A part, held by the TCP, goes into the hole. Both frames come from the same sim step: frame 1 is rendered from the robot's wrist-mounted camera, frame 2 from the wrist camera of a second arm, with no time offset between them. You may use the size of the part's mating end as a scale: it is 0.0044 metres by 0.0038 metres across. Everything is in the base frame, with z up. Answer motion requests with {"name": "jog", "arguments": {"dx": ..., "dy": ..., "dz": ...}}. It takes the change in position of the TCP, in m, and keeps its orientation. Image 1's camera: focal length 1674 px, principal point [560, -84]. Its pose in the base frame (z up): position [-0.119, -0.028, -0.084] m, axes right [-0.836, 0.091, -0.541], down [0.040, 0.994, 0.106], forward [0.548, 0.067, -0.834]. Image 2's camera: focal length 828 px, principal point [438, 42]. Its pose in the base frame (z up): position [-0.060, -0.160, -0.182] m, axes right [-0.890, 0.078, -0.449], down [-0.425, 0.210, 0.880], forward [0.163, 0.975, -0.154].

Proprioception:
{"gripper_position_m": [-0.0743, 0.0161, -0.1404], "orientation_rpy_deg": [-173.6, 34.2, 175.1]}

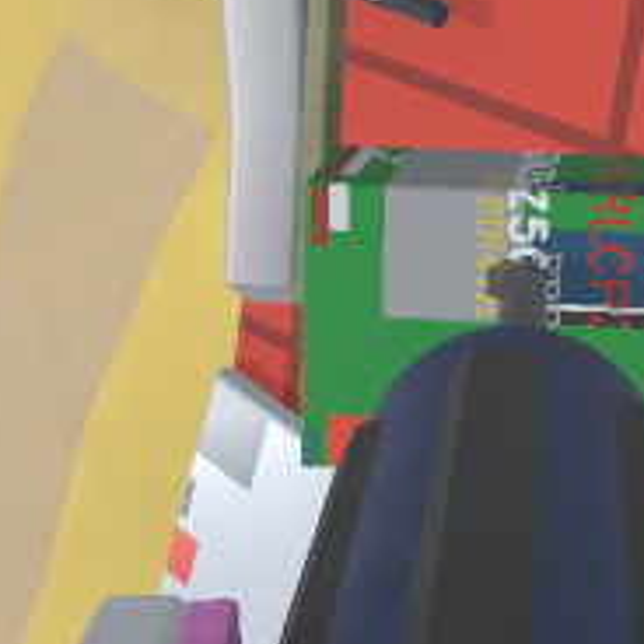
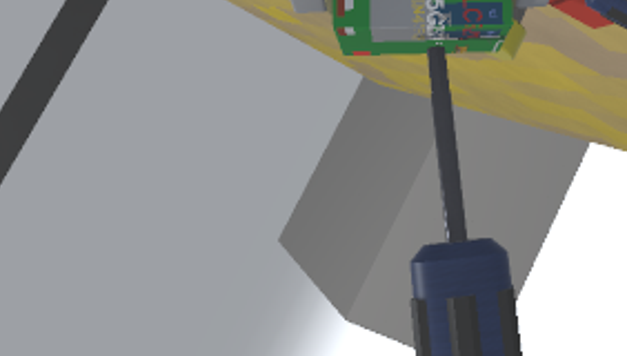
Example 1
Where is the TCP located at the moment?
[-0.0743, 0.0161, -0.1404]
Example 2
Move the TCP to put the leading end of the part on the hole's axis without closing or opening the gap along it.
{"name": "jog", "arguments": {"dx": 0.0018, "dy": 0.0008, "dz": 0.0010}}
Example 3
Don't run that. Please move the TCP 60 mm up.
{"name": "jog", "arguments": {"dx": 0.0000, "dy": 0.0000, "dz": 0.0600}}
